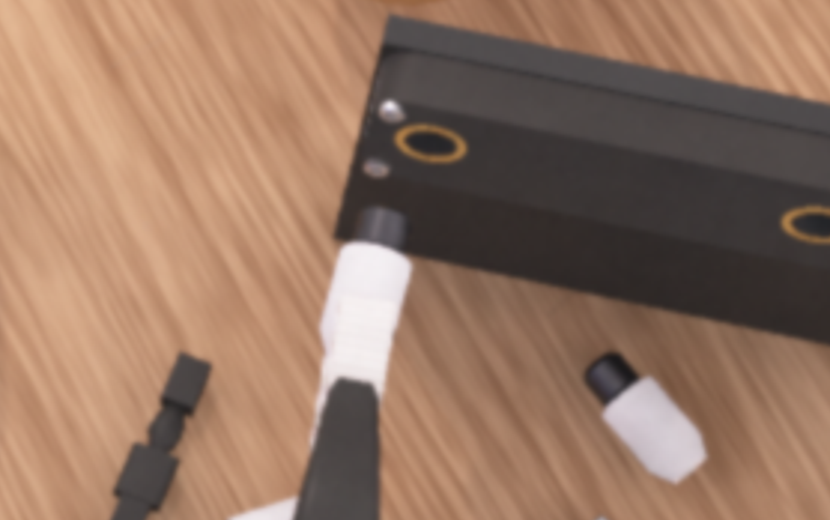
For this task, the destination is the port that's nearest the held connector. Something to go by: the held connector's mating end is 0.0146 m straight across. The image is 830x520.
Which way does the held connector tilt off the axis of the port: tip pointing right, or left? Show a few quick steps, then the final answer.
Tip at (388, 213)
20 mm back along its center line: (370, 279)
If it were straight, that would be at (374, 279)
The difference has a component of 4.0 px left
At about 3.78 px/mm, that's 4.0 / 3.78 = 1.1 mm
Its rear end leans asin(1.1 / 20) = 3° that way, so its tip points right
Answer: Right
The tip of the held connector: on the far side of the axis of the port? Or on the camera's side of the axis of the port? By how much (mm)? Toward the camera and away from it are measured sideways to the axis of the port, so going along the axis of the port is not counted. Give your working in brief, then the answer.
Tip at (388, 213), port at (430, 143)
Gap along the axis ≈ 28.4 mm
Pushed straight in, it lands at (406, 122)
Its miss has a component of 16.5 px towards the camera
Scale that way ≈ 1.74 px/mm
Offset = 16.5 / 1.74 = 9.5 mm
Answer: 9.5 mm to the camera's side
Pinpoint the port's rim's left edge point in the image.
(403, 138)
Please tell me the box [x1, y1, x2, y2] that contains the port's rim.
[403, 129, 458, 157]
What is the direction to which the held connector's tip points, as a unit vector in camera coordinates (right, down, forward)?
[0.29, -0.90, 0.33]
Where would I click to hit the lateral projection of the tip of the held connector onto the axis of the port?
(412, 233)
